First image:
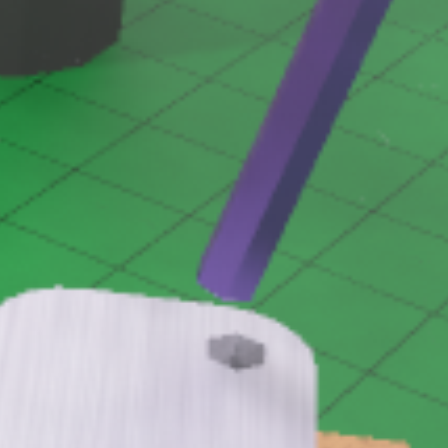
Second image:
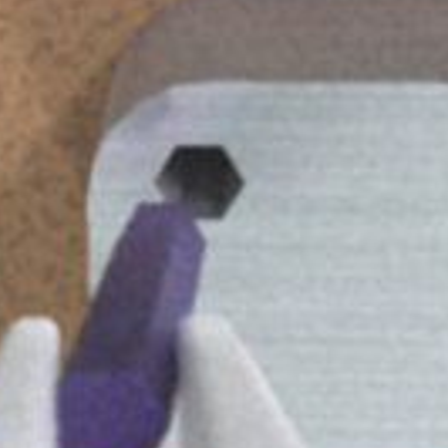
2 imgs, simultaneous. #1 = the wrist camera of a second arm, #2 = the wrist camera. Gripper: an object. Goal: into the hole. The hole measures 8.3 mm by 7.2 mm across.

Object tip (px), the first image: (223, 284)
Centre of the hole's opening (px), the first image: (236, 351)
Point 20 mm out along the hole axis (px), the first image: (260, 207)
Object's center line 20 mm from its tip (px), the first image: (286, 147)
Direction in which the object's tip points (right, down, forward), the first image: [-0.30, 0.77, 0.56]
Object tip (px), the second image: (161, 241)
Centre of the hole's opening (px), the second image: (199, 182)
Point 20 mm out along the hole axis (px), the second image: (187, 272)
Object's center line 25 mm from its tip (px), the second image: (145, 294)
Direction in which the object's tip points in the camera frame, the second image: [0.08, -0.25, 0.97]
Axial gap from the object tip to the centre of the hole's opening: 7.3 mm
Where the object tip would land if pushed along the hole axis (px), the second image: (166, 209)
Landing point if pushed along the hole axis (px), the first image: (215, 335)
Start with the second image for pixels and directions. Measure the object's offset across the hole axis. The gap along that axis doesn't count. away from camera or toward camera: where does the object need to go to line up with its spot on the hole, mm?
toward camera, 3.0 mm
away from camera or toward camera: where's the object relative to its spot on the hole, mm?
away from camera, 3.0 mm
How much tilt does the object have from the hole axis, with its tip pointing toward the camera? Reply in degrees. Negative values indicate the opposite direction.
-13
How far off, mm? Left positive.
2.6 mm
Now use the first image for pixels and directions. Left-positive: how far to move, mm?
-2.8 mm
